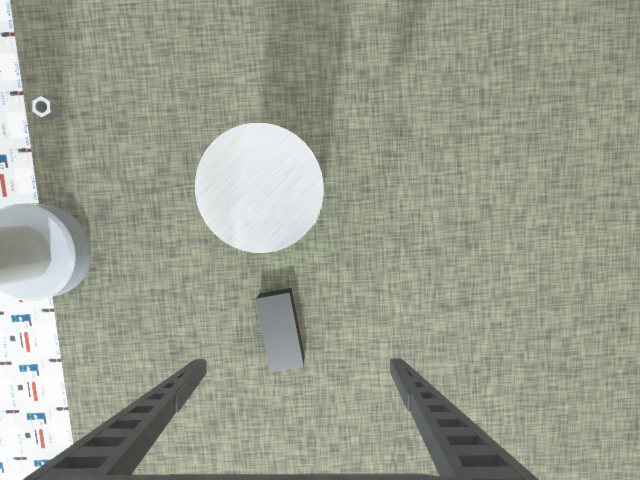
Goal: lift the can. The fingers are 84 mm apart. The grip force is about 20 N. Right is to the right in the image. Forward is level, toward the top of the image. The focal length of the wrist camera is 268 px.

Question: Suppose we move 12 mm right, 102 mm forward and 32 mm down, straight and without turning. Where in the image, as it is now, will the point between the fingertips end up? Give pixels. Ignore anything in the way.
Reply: (324, 154)

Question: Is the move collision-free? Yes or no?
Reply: No
